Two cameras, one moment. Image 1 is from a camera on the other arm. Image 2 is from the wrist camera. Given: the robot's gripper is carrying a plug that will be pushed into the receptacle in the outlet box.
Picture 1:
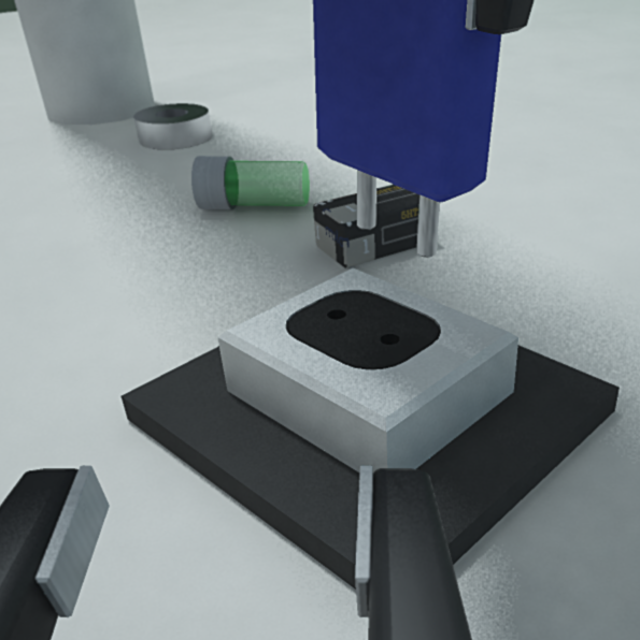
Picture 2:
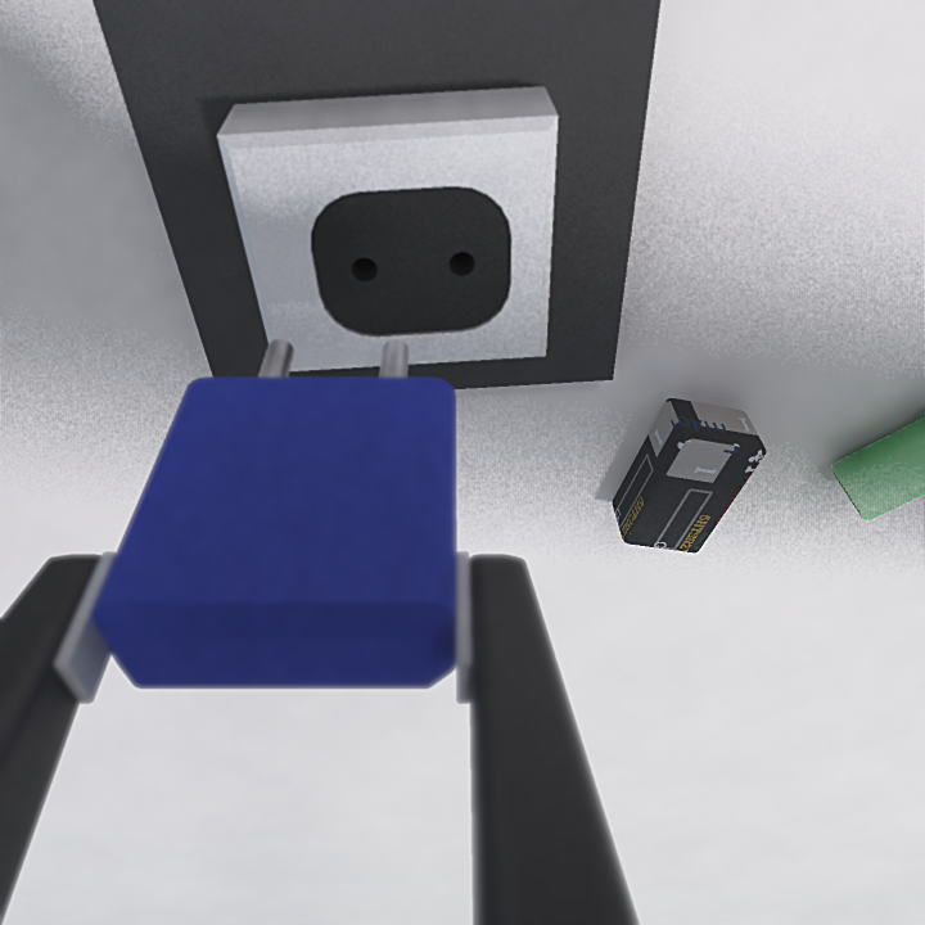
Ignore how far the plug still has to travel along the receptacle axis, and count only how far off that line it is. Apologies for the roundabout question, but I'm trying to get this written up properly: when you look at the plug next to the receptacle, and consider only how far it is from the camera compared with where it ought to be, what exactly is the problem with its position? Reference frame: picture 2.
It's too far from the camera

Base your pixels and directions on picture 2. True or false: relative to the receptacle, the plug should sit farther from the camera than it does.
False

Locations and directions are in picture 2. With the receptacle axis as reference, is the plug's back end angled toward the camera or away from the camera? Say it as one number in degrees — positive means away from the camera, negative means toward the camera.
+1.8

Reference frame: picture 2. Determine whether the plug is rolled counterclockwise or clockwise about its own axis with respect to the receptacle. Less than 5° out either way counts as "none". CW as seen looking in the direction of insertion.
none

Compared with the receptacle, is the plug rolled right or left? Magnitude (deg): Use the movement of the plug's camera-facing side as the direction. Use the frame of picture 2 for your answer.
right, 2.3°

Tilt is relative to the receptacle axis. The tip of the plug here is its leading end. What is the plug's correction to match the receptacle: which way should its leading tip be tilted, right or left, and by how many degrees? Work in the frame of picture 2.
Left, 2.3 degrees

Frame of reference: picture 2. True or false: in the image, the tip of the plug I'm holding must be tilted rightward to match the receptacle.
False

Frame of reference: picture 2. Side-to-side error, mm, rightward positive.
-12.4 mm

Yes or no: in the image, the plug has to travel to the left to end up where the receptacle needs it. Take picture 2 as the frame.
No
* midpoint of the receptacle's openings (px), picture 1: (362,326)
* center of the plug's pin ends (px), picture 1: (395,239)
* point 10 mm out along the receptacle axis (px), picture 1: (360,292)
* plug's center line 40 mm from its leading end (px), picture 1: (402,51)
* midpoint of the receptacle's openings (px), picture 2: (413,266)
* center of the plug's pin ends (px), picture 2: (338,348)
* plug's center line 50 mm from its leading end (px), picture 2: (290,595)
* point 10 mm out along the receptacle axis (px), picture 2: (413,292)
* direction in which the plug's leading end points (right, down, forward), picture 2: [0.00, -0.69, 0.72]
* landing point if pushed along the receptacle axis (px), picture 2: (349,268)
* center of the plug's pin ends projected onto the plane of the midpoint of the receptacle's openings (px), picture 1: (397,344)
